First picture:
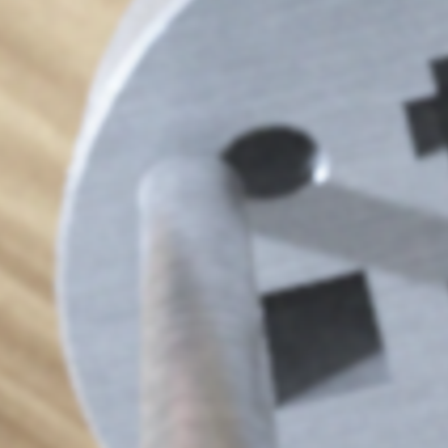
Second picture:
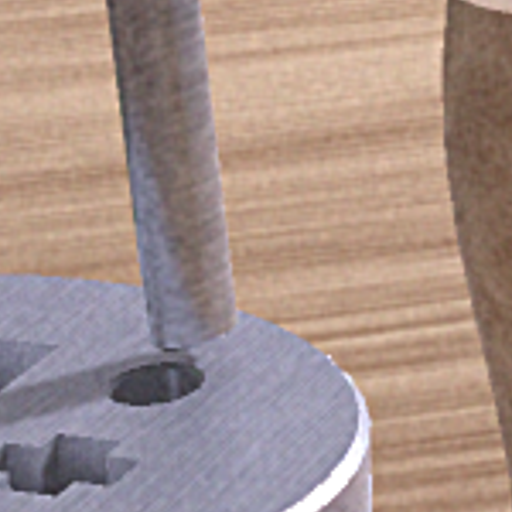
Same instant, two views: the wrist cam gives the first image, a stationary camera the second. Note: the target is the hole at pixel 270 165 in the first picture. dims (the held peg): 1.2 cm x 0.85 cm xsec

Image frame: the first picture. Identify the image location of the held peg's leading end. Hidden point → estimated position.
(191, 187)
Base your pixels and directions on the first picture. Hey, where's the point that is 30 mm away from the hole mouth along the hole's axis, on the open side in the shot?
(278, 256)
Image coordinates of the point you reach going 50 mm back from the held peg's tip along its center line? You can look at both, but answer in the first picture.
(207, 394)
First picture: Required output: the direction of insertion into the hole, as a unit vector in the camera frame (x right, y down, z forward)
[0.03, -0.38, 0.92]
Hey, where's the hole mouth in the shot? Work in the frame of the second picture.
(155, 383)
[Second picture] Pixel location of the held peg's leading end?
(194, 334)
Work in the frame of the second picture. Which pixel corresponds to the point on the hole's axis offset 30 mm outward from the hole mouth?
(143, 120)
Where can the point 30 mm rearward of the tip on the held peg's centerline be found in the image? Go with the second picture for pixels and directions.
(162, 76)
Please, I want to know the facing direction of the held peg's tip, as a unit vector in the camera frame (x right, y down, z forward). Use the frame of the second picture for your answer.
[0.13, 0.93, 0.34]
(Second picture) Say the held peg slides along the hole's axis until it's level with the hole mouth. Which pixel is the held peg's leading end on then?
(194, 355)
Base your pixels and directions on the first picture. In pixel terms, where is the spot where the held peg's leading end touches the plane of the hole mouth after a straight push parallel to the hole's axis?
(191, 180)
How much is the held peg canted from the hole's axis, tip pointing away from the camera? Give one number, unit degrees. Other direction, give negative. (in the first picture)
-3.6
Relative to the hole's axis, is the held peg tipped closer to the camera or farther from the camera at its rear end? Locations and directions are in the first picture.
farther
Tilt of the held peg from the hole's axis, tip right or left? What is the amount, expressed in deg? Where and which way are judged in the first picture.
left, 2.5°
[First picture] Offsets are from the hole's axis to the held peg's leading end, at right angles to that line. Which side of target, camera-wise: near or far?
Far.
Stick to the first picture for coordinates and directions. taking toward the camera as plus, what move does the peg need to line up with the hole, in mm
+2 mm
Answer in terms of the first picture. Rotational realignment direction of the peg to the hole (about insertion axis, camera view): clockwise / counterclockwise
counterclockwise
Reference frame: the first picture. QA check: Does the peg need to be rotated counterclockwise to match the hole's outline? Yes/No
Yes
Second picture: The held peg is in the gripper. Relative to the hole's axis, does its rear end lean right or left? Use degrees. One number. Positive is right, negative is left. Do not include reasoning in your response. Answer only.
-4.4
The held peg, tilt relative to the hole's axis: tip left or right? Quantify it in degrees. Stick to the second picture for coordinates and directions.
right, 4.4°
